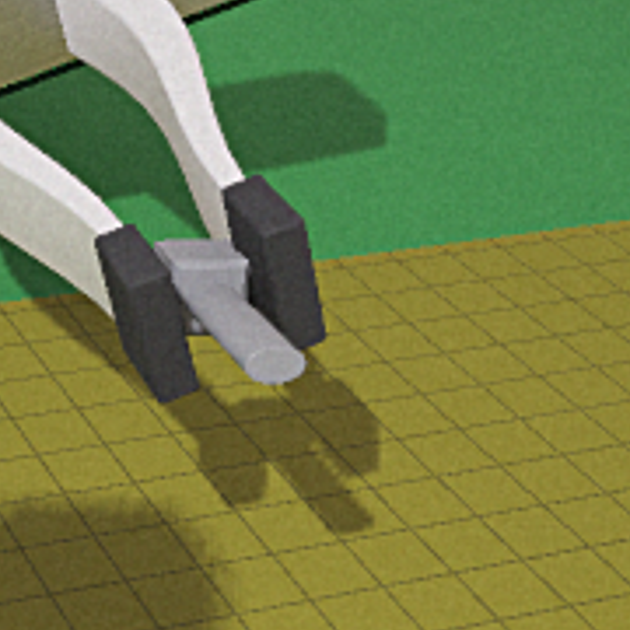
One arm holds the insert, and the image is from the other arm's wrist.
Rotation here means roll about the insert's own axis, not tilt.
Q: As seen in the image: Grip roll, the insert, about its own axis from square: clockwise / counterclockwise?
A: Clockwise

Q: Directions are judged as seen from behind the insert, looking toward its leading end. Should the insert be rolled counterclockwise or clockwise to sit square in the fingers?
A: Clockwise
